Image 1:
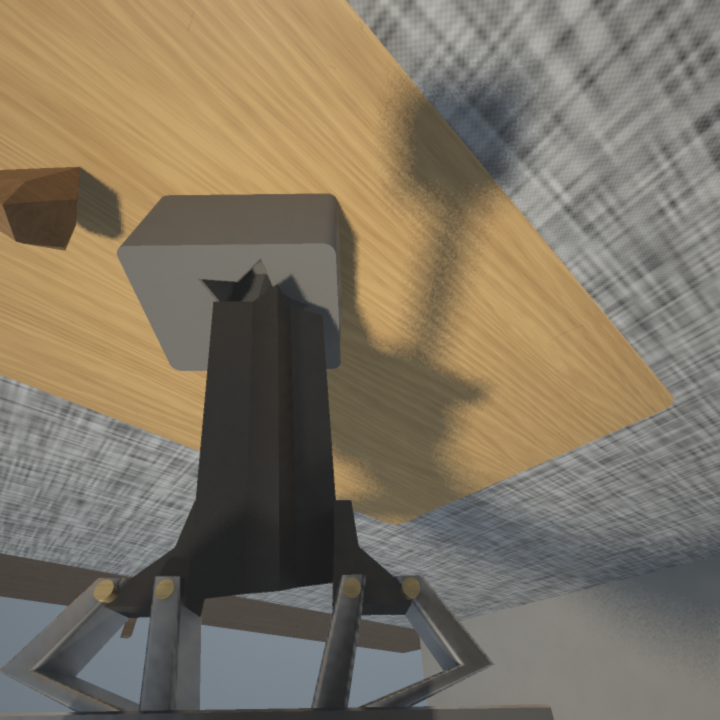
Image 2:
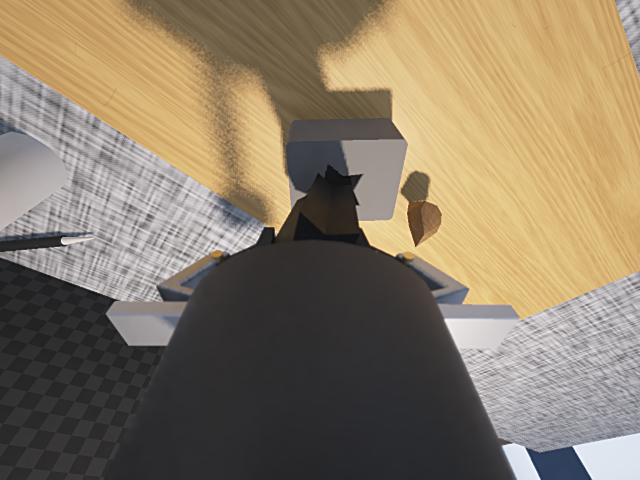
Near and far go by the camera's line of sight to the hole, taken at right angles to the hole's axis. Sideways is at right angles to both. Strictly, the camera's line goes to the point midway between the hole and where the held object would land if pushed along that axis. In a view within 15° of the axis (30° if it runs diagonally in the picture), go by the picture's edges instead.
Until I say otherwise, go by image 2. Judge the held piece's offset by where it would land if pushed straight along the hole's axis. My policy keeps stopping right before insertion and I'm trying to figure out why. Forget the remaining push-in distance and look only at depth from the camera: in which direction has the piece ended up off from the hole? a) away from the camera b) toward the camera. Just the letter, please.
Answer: a
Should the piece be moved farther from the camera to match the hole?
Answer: No
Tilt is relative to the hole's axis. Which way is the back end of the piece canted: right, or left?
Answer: It's canted left.
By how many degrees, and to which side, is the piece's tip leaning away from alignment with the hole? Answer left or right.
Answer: 3 degrees, right
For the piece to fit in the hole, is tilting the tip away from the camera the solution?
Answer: No
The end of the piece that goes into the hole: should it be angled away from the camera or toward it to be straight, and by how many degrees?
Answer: Toward the camera, 18°
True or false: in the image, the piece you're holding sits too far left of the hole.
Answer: True
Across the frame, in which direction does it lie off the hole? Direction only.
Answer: left
